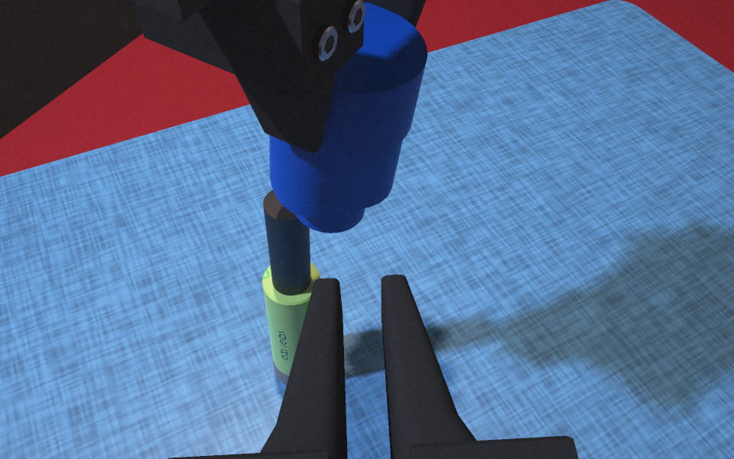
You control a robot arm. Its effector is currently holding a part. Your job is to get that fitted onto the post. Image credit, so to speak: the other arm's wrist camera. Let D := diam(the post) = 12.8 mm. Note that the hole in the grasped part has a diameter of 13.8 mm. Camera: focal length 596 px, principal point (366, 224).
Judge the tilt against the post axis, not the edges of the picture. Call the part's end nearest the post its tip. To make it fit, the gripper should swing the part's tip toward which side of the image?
Right
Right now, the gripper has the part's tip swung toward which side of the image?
Left
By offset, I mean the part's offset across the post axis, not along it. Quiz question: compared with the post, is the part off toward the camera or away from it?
Toward it
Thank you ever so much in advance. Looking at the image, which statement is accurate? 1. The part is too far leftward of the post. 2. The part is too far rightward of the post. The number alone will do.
2
